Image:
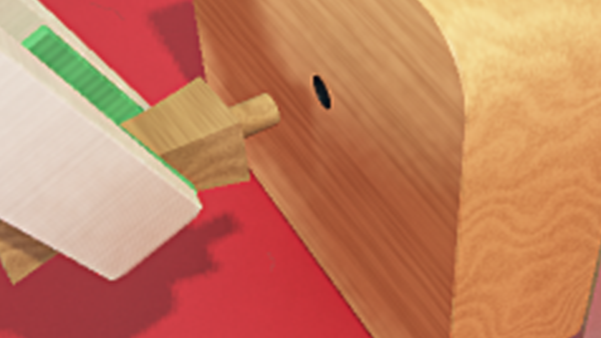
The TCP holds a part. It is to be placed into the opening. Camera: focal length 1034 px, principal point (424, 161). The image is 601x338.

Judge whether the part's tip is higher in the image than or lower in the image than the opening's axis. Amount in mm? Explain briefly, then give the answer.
Tip at (271, 108), opening at (321, 92)
Gap along the axis ≈ 9.4 mm
Pushed straight in, it lands at (324, 87)
Its miss has a component of 3.3 px up in the image
Scale that way ≈ 6.2 px/mm
Offset = 3.3 / 6.2 = 0.5 mm
Answer: 0.5 mm higher
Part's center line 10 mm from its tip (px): (214, 132)
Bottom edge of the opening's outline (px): (328, 109)
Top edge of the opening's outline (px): (314, 75)
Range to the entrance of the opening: 16.9 cm
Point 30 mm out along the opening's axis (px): (147, 161)
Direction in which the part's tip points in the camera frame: [0.82, -0.39, 0.42]
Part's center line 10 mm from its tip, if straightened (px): (213, 131)
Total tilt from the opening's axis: 2°
